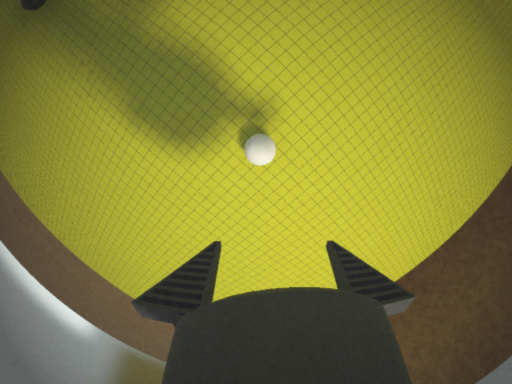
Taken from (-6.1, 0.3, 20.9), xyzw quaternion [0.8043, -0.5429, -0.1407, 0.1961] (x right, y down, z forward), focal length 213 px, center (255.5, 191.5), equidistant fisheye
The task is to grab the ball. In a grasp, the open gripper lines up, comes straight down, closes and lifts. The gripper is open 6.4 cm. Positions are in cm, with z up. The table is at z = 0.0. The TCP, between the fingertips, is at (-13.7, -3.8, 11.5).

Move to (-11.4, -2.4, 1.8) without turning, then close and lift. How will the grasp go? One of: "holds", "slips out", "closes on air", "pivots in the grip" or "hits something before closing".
holds

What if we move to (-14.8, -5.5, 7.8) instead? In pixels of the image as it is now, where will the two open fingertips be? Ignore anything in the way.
(244, 229) and (324, 228)

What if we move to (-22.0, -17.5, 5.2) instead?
(317, 285) and (362, 280)

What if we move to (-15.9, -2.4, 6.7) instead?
(206, 219) and (283, 220)

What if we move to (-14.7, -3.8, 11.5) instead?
(217, 254) and (318, 254)
